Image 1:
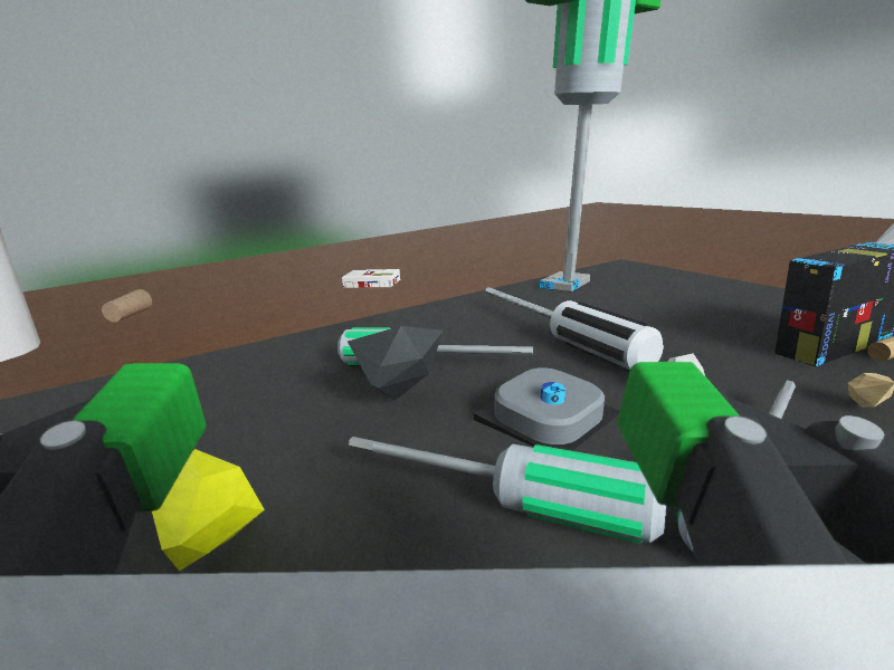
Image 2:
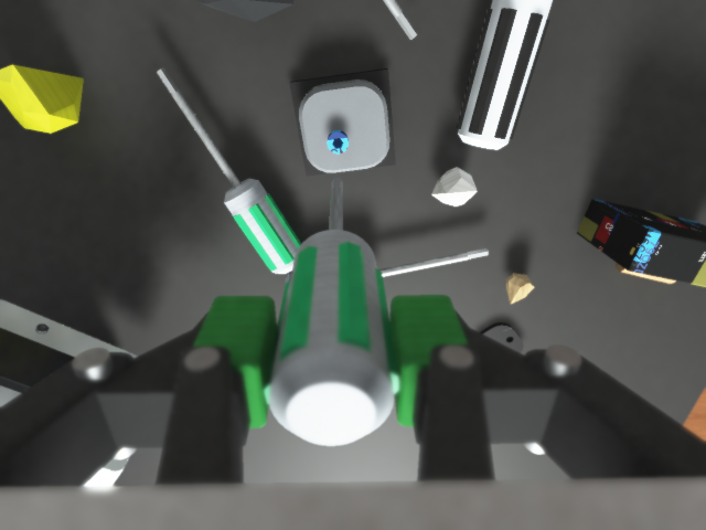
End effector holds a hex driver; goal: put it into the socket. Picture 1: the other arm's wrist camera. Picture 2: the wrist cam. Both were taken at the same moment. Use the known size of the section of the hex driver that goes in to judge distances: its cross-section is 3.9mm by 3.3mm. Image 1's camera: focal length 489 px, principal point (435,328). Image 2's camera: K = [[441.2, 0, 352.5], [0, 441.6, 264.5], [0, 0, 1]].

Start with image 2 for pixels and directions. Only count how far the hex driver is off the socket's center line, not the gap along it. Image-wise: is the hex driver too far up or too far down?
Too far down
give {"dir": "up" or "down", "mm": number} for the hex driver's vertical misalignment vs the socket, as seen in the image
{"dir": "down", "mm": 2.9}
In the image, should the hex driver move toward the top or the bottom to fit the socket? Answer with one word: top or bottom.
top
